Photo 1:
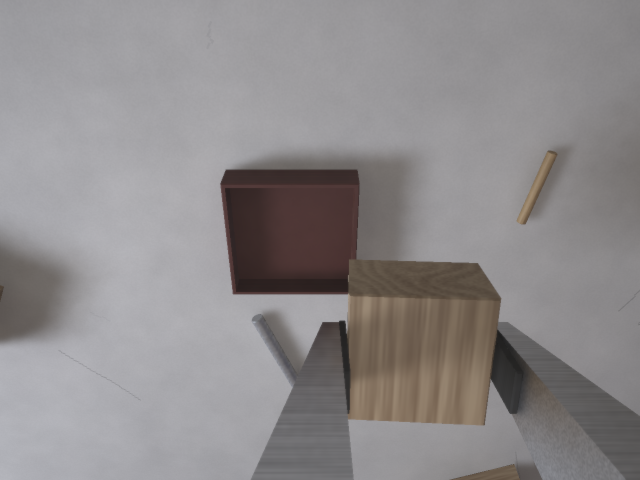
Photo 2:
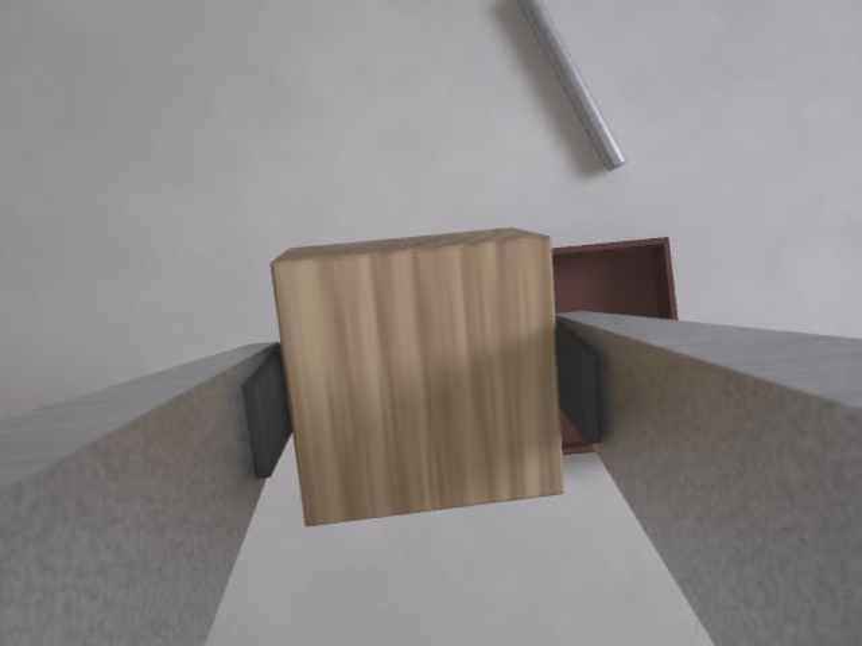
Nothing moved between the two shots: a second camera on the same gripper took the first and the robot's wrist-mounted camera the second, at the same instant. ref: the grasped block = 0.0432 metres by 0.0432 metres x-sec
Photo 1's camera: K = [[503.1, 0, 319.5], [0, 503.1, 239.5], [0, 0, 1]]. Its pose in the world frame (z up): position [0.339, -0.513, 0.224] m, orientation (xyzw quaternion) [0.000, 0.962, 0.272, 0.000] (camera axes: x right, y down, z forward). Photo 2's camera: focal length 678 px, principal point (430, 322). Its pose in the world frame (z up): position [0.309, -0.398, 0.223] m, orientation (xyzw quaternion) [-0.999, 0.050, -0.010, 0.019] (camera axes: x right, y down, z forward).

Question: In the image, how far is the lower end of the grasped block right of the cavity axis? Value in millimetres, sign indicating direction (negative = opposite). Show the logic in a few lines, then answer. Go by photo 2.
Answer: Leading end at (411, 345), cavity at (578, 349)
Gap along the axis ≈ 41.5 mm
Pushed straight in, it lands at (413, 346)
Its miss has a component of 165.3 px left
Scale that way ≈ 3.8 px/mm
Offset = 165.3 / 3.8 = 43.5 mm
So: -43.5
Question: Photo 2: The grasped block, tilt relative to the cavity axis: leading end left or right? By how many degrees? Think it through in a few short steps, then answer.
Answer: Leading end at (411, 345)
20 mm back along its center line: (420, 370)
If it were straight, that would be at (410, 344)
The difference has a component of 9.8 px right
At about 5.84 px/mm, that's 9.8 / 5.84 = 1.7 mm
Its tail end leans asin(1.7 / 20) = 5° that way, so its leading end points left
So: 5 deg left
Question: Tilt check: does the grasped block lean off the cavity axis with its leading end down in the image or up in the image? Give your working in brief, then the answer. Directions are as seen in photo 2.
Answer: Leading end at (411, 345)
20 mm back along its center line: (420, 370)
If it were straight, that would be at (410, 344)
The difference has a component of 26.1 px down in the image
At about 5.84 px/mm, that's 26.1 / 5.84 = 4.5 mm
Its tail end leans asin(4.5 / 20) = 13° that way, so its leading end points up in the image
So: Up
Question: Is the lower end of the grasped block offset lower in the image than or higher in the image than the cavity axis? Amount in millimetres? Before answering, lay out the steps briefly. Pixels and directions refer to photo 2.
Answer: Leading end at (411, 345), cavity at (578, 349)
Gap along the axis ≈ 41.5 mm
Pushed straight in, it lands at (413, 346)
Its miss has a component of 2.9 px up in the image
Scale that way ≈ 3.81 px/mm
Offset = 2.9 / 3.81 = 0.8 mm
So: 0.8 mm higher
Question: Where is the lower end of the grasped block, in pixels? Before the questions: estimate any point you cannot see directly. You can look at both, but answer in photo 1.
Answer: (408, 317)
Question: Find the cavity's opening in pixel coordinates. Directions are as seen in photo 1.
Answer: (291, 243)
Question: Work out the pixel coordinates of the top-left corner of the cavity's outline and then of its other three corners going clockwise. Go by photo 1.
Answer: (224, 188), (355, 188), (351, 292), (236, 292)
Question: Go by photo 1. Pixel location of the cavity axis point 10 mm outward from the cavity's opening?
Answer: (290, 256)
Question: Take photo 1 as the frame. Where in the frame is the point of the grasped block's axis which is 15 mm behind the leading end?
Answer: (413, 339)
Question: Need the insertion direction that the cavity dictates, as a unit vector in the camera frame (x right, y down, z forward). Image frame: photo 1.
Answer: [0.00, -0.52, 0.85]
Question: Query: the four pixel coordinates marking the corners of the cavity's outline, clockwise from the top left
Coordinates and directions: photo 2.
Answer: (472, 262), (663, 243), (685, 436), (492, 456)
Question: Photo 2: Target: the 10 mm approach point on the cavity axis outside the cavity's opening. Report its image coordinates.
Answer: (588, 349)
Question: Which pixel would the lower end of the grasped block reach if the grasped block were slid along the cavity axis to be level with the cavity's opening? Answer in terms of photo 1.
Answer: (394, 253)
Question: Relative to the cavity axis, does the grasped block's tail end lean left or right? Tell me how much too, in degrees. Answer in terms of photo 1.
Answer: 2 deg left
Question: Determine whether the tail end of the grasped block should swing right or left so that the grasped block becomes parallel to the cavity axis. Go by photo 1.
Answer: Right
